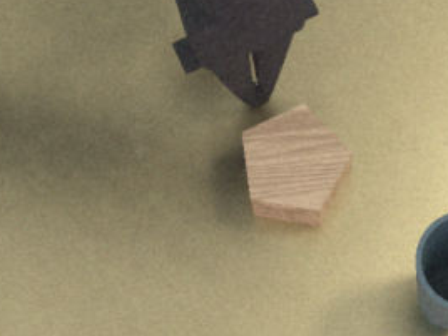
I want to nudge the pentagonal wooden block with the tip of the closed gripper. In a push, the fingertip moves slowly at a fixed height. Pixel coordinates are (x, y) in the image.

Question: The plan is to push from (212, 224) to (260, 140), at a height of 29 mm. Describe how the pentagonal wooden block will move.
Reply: It slides, and turns clockwise by about 25° (seen from above).
